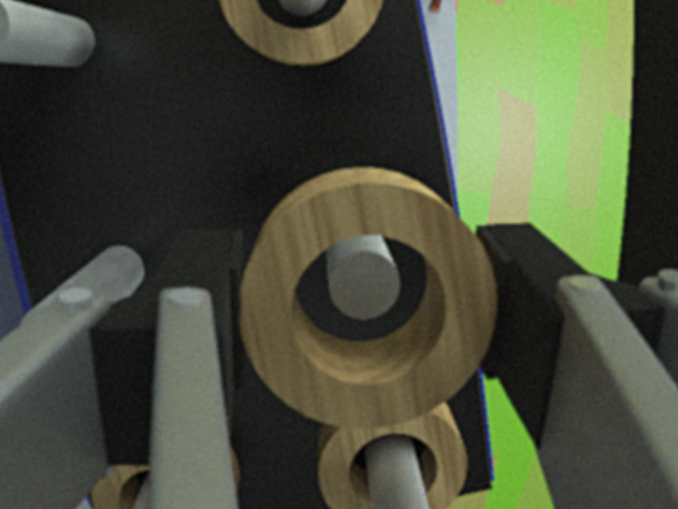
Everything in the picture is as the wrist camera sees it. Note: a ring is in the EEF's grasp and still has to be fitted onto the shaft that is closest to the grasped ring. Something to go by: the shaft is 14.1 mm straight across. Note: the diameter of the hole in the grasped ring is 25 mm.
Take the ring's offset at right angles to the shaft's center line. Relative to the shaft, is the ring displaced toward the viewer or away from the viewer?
Toward the viewer

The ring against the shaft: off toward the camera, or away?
toward the camera

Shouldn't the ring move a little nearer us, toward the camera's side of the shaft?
No
